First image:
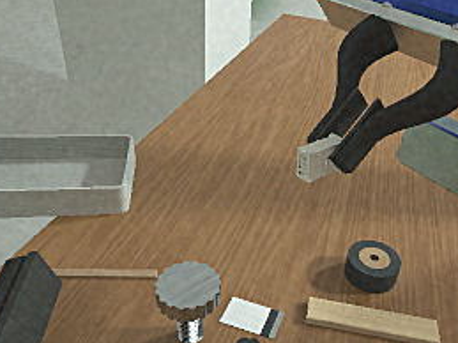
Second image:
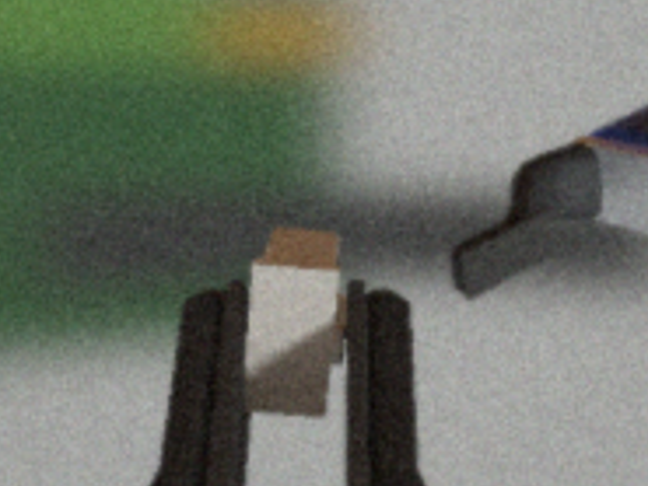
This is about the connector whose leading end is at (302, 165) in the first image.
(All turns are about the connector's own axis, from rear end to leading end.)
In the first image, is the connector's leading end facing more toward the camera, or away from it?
toward
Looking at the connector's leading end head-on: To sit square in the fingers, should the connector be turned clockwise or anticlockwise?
clockwise
